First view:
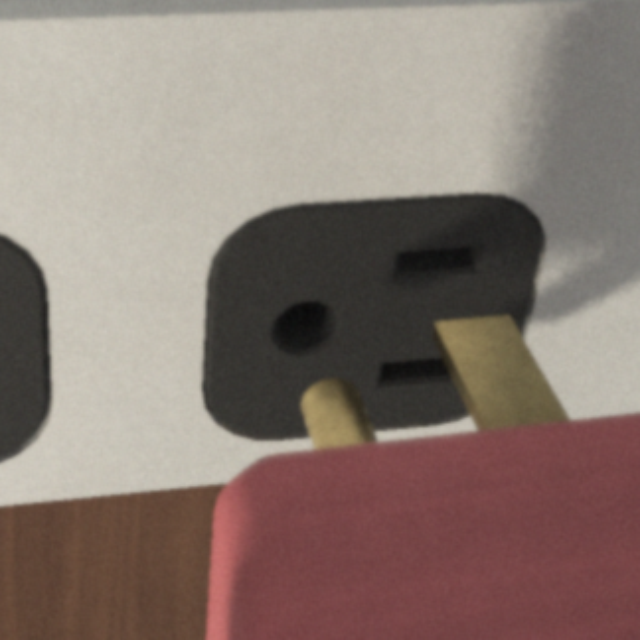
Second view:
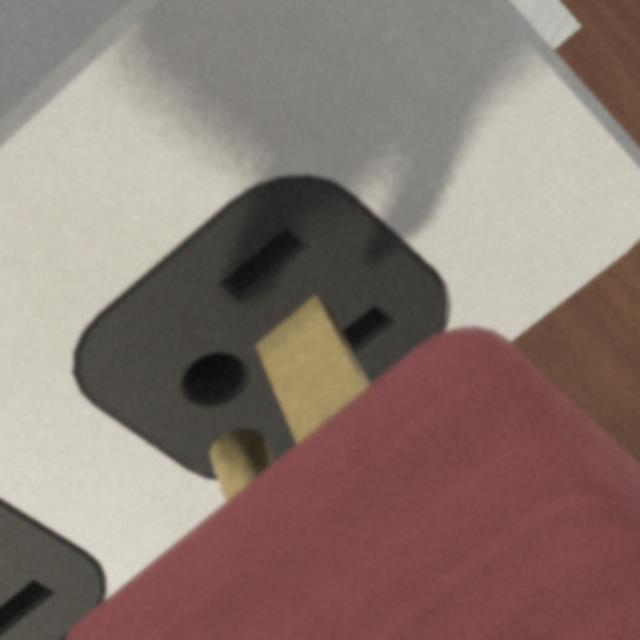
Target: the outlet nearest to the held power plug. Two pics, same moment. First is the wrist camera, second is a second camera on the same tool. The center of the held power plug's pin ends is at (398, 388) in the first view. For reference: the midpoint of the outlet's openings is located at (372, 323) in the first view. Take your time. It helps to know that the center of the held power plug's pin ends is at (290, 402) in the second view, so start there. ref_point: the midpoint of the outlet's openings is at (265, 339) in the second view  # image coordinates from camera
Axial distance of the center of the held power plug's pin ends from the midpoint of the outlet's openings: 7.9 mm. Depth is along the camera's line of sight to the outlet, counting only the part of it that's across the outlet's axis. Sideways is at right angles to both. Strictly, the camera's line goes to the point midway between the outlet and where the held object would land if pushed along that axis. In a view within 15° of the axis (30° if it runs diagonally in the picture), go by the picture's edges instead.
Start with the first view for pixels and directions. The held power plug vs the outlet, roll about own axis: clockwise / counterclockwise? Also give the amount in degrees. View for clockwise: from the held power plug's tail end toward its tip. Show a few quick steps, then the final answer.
Across its tip, its midline runs from (300, 399) to (493, 379)
Matched to the outlet, that would run from (300, 399) to (493, 378)
So it's rolled about 0°
Answer: 0°
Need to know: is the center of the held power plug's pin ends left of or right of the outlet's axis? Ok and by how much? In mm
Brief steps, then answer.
Tip at (398, 388), outlet at (372, 323)
Gap along the axis ≈ 7.9 mm
Pushed straight in, it lands at (373, 321)
Its miss has a component of 1.3 px right
Scale that way ≈ 11.53 px/mm
Offset = 1.3 / 11.53 = 0.1 mm
Answer: Right, 0.1 mm
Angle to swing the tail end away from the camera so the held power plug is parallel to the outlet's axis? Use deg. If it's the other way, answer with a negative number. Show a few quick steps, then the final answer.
Tip at (398, 388)
20 mm back along its center line: (489, 601)
If it were straight, that would be at (480, 608)
The difference has a component of 3.5 px closer to the camera
At about 8.76 px/mm, that's 3.5 / 8.76 = 0.4 mm
Its tail end leans asin(0.4 / 20) = 1° that way, so its tip points farther from the camera
Answer: 1
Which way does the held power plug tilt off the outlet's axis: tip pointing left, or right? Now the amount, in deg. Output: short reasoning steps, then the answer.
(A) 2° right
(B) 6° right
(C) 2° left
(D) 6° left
Tip at (398, 388)
20 mm back along its center line: (489, 601)
If it were straight, that would be at (480, 608)
The difference has a component of 10.9 px right
At about 14.94 px/mm, that's 10.9 / 14.94 = 0.7 mm
Its tail end leans asin(0.7 / 20) = 2° that way, so its tip points left
Answer: C
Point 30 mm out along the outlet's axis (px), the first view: (489, 638)
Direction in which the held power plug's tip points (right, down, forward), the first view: [-0.20, -0.47, 0.86]
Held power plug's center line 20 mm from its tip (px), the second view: (379, 606)
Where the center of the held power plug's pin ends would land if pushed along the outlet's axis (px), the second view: (264, 337)
